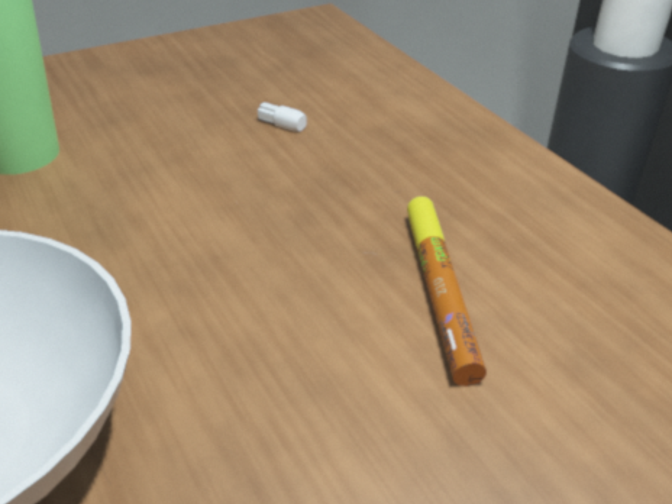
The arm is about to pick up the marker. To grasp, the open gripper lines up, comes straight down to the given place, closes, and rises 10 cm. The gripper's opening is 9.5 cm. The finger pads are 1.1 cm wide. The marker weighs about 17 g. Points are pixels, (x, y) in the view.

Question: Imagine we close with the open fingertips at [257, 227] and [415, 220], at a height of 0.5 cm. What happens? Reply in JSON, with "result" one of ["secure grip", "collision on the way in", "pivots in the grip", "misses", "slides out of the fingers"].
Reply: {"result": "collision on the way in"}
